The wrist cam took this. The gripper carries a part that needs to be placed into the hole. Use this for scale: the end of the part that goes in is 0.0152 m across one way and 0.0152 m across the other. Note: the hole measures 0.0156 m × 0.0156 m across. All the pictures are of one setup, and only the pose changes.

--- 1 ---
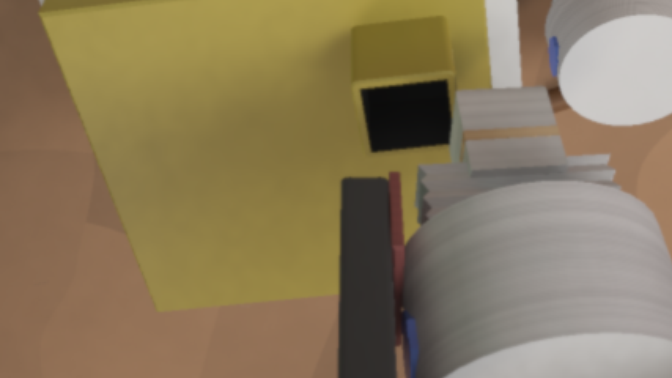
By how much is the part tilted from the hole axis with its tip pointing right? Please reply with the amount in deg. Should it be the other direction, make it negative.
-3
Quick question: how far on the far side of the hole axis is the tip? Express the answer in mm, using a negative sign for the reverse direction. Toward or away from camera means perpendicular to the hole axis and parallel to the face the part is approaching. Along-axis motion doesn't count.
-3
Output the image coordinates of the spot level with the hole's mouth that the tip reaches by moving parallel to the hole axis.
[491, 93]

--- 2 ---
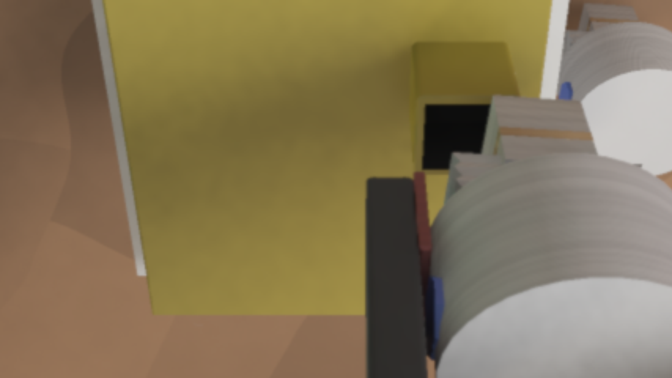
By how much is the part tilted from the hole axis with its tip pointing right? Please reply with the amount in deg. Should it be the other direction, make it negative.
0
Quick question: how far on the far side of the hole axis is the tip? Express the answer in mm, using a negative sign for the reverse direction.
-2
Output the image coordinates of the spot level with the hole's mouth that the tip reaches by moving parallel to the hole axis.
[525, 118]

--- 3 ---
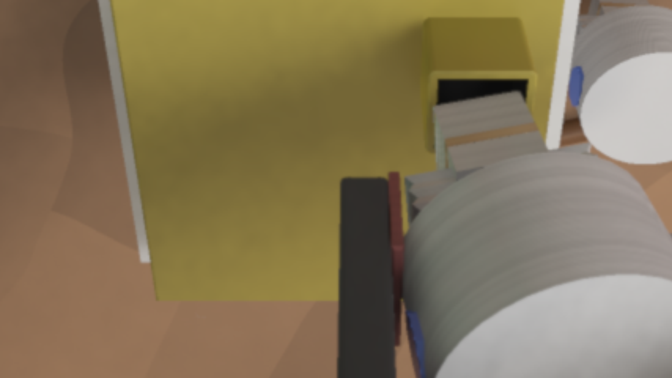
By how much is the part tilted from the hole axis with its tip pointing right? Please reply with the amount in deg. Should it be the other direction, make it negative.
-9
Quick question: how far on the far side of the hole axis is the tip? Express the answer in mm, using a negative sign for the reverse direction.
2
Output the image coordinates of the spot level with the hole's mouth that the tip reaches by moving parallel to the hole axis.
[475, 123]

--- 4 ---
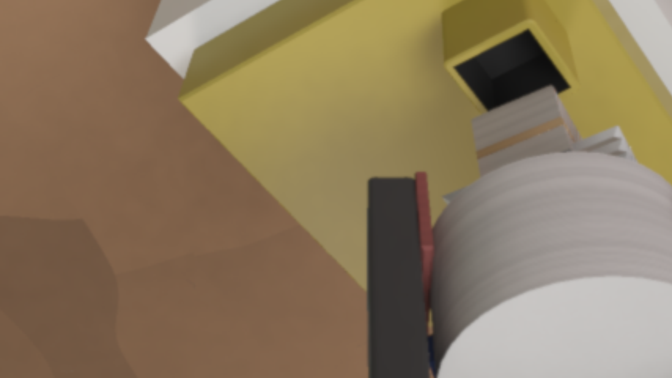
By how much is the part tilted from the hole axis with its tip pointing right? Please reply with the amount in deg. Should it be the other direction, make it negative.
-3
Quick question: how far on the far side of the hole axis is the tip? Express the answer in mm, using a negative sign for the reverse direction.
5
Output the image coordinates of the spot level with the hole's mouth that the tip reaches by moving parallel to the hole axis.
[523, 97]

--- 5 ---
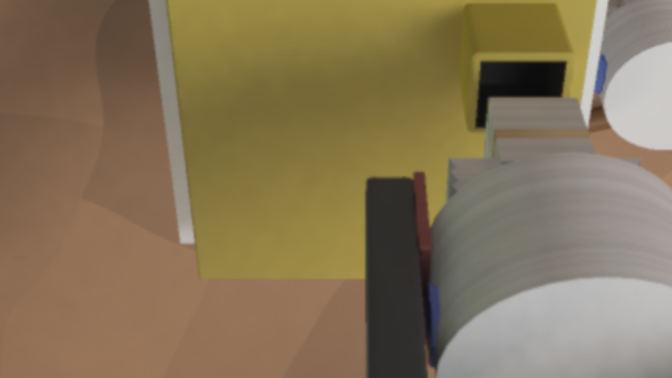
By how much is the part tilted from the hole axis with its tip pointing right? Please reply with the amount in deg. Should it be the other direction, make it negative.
0
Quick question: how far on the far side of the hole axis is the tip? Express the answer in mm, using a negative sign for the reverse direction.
0
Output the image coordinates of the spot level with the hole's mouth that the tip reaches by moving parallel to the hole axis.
[520, 95]

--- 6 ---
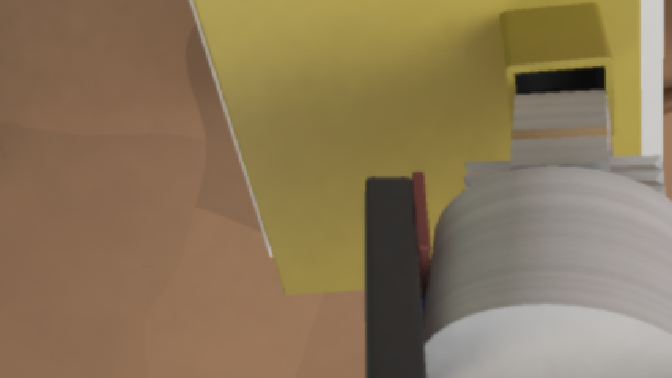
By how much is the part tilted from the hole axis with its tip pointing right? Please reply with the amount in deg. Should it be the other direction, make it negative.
7
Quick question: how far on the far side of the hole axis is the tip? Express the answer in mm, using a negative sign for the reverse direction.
0
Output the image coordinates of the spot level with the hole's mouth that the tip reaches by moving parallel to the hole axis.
[561, 103]

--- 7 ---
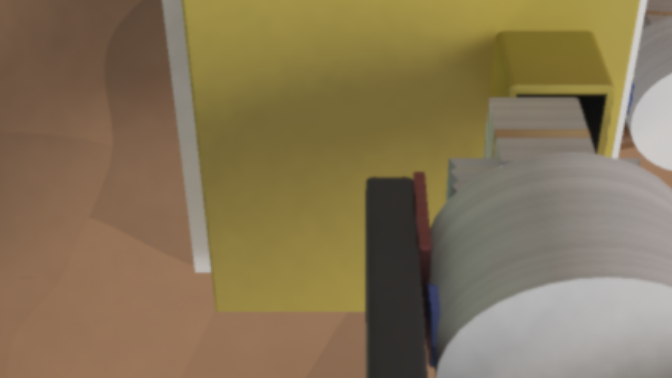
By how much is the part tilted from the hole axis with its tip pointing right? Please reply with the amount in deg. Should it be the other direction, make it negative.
0
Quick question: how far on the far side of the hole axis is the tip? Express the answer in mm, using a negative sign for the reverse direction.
-2
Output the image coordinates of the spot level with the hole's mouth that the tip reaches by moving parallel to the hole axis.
[528, 128]

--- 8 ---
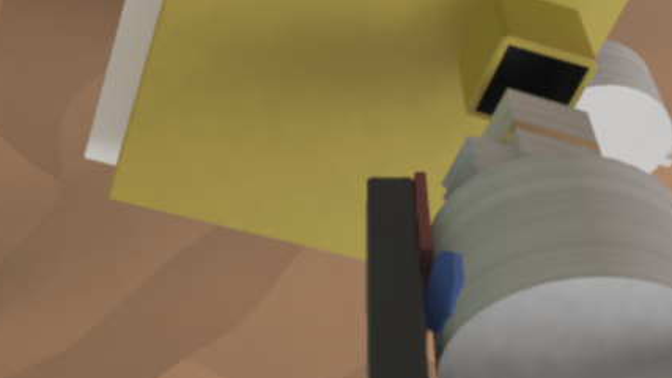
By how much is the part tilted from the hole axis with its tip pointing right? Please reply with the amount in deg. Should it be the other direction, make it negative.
0
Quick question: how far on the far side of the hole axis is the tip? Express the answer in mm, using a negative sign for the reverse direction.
3
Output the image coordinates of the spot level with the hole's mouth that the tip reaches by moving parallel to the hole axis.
[522, 105]
